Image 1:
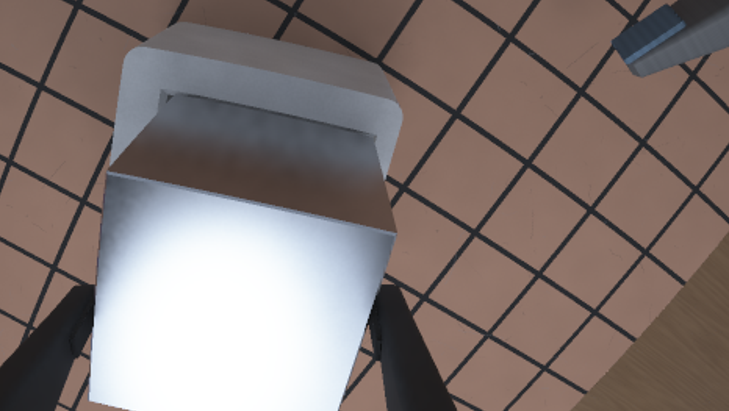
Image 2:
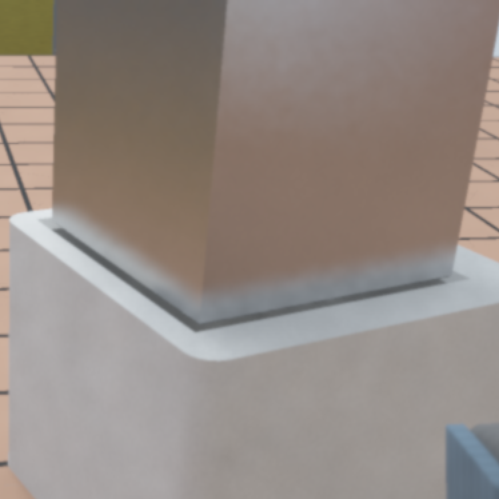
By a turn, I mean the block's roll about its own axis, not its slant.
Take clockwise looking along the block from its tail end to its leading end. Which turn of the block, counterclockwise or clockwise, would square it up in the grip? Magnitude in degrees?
counterclockwise, 12.9 degrees
